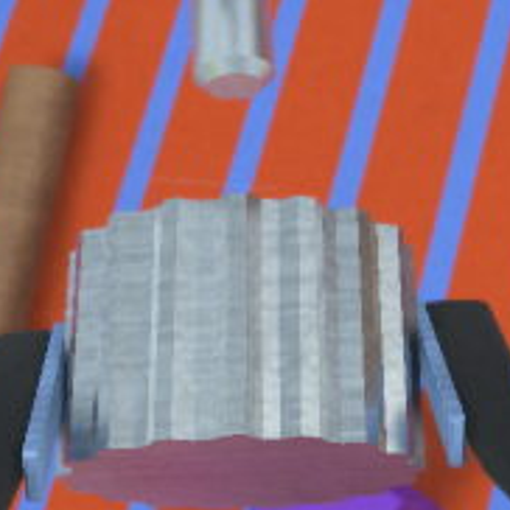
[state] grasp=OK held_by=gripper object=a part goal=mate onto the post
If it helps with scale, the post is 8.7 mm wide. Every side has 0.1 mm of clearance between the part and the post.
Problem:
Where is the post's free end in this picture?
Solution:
(235, 86)

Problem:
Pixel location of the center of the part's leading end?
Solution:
(243, 257)

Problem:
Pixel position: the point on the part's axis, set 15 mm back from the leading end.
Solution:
(242, 418)

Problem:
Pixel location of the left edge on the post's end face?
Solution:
(206, 88)

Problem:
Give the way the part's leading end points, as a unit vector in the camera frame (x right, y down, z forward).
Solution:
[-0.03, -0.87, 0.49]

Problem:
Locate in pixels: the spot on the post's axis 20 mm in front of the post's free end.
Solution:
(245, 269)

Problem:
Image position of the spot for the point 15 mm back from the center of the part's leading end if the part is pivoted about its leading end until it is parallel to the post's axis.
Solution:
(252, 416)

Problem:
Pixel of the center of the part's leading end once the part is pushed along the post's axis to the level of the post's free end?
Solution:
(232, 70)

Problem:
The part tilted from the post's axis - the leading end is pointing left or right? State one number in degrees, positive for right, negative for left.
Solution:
3

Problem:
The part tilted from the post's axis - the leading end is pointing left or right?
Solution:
right

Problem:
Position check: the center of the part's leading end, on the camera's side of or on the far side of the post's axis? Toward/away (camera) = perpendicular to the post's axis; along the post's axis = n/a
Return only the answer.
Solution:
camera's side

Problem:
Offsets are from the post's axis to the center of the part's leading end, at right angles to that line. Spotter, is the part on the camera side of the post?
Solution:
Yes
